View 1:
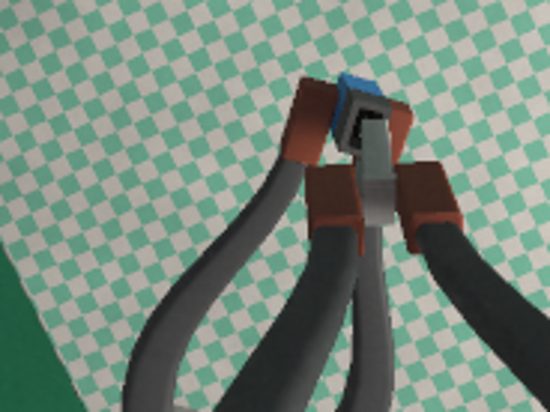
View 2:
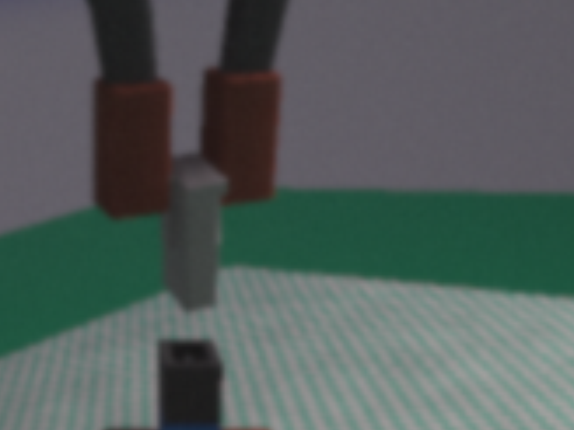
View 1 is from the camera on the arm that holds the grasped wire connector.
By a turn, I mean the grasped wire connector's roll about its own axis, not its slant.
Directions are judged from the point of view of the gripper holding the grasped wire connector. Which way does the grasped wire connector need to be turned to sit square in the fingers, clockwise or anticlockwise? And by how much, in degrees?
0°
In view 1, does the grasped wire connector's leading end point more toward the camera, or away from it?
away
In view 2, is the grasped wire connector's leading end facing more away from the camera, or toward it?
away
